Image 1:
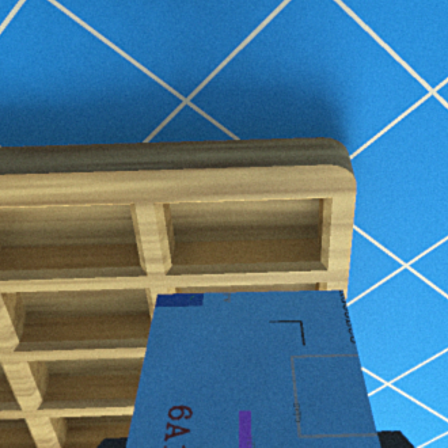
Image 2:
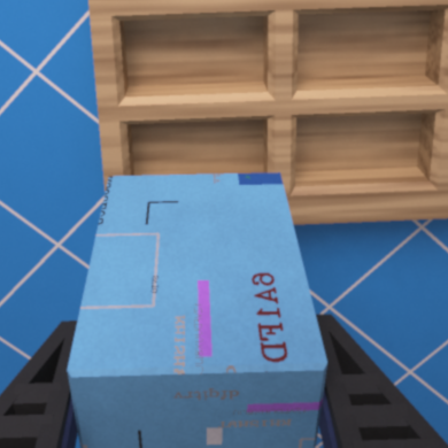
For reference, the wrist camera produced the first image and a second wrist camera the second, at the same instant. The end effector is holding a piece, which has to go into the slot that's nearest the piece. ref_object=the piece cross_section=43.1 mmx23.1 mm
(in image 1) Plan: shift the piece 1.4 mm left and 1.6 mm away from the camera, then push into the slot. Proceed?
No. That move goes the wrong way. Swing the piece's back end 9 degrees away from the camera, pivoting on its leading end. Move the piece 1.4 mm left and 1.6 mm toward the camera. Then slide it straight in.
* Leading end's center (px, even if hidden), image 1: (251, 327)
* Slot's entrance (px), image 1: (244, 238)
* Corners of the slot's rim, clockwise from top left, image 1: (161, 208), (324, 202), (321, 266), (171, 270)
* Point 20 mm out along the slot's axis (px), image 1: (245, 294)
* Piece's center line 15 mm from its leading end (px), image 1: (251, 378)
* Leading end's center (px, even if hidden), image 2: (195, 208)
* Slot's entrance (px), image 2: (198, 159)
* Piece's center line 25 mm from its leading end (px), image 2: (196, 289)
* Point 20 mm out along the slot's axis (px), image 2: (200, 194)
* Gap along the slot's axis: 28.8 mm
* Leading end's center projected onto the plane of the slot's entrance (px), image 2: (194, 155)
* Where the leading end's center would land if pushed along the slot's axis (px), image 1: (250, 242)

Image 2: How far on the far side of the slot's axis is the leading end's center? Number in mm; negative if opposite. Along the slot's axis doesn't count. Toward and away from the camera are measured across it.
-1.6

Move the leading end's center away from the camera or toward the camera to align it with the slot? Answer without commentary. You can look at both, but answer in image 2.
Away
